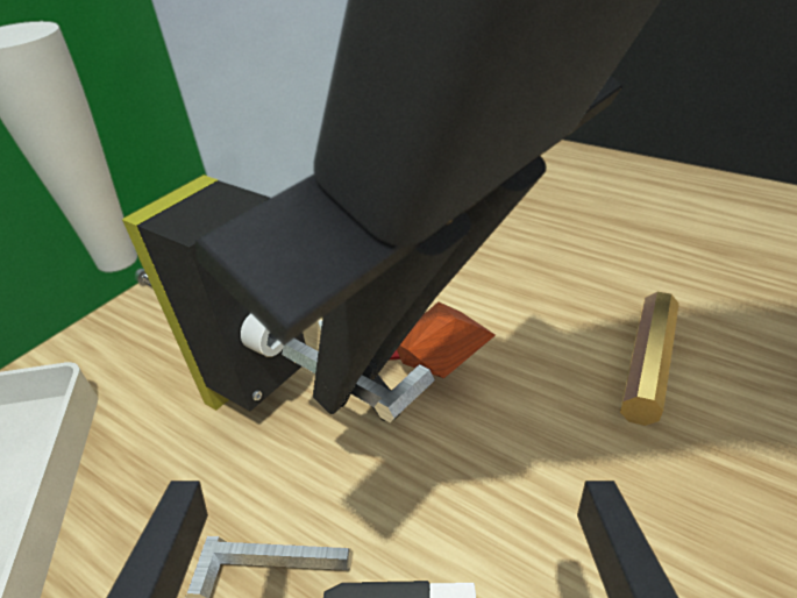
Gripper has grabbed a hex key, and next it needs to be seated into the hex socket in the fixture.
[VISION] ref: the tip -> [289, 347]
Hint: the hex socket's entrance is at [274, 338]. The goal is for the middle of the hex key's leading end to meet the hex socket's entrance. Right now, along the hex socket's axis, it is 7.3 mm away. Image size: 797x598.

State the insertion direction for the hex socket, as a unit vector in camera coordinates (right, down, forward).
[-0.80, -0.39, 0.45]
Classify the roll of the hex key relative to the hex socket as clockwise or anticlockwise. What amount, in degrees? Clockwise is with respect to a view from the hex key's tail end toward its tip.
0 deg
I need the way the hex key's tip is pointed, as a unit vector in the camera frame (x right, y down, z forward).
[-0.77, -0.43, 0.48]
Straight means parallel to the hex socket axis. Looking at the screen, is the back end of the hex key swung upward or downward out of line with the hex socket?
downward
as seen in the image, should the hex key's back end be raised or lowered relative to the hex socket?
it should be raised.
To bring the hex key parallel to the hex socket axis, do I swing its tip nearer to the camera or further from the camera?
Nearer
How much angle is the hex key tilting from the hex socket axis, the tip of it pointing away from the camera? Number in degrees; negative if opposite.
2
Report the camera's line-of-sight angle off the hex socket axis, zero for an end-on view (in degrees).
50 deg
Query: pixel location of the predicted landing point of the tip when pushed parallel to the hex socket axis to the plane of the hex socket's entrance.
[276, 341]
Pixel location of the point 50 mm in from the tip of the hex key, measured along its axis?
[387, 402]
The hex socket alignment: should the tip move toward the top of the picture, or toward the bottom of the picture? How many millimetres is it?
Up, 0.8 mm
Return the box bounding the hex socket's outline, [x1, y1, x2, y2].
[266, 327, 282, 348]
